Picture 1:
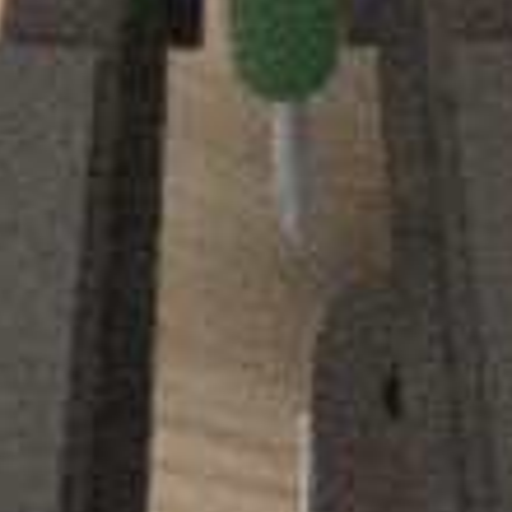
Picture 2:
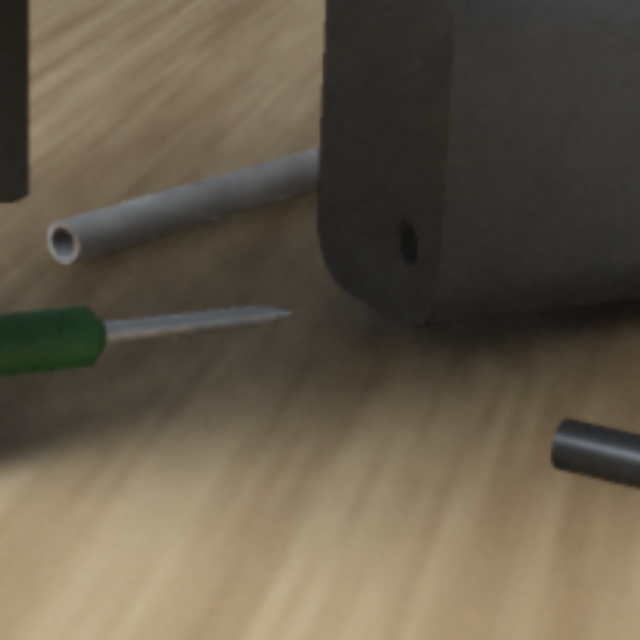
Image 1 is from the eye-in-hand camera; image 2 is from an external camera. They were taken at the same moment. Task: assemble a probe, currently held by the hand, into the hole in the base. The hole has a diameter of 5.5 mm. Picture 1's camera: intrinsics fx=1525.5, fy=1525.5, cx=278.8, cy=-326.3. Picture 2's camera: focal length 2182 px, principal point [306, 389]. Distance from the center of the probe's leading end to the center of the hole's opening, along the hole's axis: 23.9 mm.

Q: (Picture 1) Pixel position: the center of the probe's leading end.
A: [295, 239]
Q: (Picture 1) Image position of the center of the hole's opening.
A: [412, 391]
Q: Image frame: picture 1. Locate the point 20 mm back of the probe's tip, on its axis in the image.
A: [289, 124]
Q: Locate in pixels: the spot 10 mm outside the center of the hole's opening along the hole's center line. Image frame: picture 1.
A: [418, 347]
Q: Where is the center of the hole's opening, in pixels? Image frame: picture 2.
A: [406, 244]
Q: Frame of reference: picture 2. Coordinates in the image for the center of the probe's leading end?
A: [292, 312]
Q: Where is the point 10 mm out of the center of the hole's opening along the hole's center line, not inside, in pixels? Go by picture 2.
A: [345, 251]
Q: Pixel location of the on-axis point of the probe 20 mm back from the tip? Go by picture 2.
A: [158, 327]
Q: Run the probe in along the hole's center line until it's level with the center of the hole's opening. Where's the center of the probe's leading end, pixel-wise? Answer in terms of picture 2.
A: [443, 293]
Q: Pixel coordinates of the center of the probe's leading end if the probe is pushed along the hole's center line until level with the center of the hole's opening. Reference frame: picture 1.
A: [295, 354]
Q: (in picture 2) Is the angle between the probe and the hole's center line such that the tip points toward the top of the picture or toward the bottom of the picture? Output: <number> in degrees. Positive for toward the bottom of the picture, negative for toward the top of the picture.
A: 0.7
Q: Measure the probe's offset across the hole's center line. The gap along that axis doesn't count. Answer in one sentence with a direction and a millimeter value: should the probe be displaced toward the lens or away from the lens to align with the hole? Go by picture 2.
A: It should be displaced 9 mm away from the lens.
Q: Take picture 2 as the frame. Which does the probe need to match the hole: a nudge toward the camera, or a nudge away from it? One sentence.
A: It needs a nudge away from the camera.
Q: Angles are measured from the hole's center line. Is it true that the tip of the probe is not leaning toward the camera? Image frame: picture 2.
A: Yes
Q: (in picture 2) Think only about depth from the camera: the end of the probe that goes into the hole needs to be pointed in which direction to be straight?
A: Toward the camera
